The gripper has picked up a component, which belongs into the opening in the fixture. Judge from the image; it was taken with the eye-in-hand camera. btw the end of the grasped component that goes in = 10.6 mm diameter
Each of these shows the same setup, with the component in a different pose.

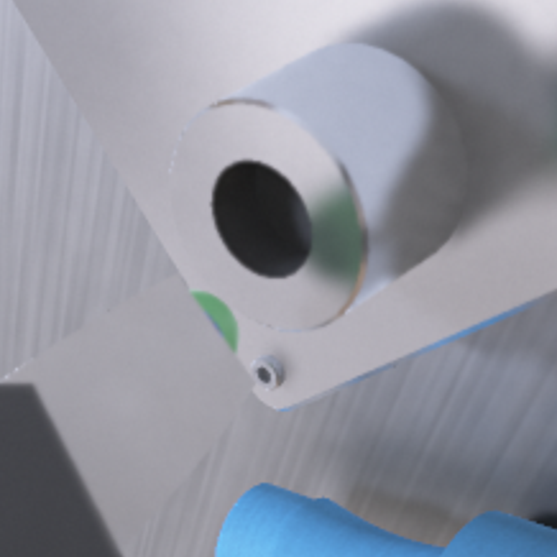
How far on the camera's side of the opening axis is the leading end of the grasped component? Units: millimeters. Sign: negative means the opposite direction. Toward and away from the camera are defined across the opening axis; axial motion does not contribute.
-3.9

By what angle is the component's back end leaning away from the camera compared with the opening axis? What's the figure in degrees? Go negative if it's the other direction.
-5
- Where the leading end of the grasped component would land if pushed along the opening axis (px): (267, 286)

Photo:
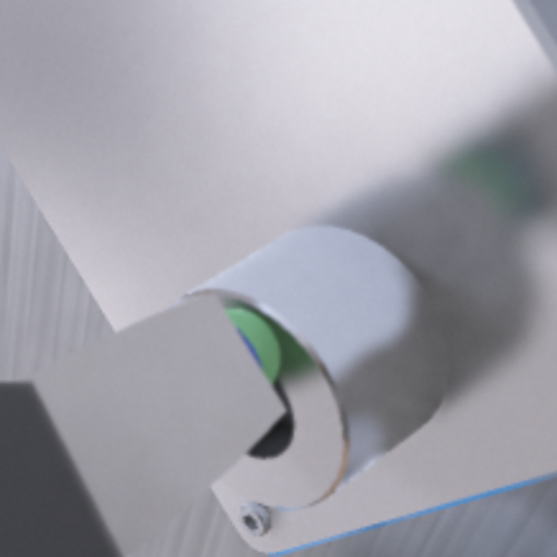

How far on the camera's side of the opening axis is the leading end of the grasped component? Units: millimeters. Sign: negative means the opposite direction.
+5.6

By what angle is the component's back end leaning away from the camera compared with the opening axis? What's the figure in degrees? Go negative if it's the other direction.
0
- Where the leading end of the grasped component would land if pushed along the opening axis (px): (249, 344)

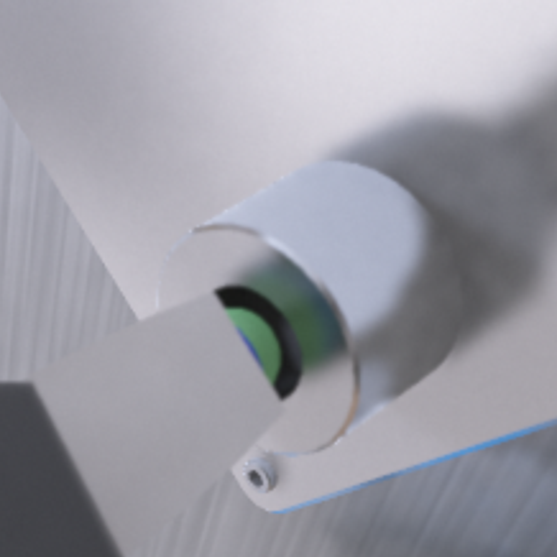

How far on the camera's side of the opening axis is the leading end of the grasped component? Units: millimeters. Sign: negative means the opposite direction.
0.0

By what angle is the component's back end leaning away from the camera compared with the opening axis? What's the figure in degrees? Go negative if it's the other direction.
0
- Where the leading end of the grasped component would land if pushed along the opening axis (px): (249, 344)
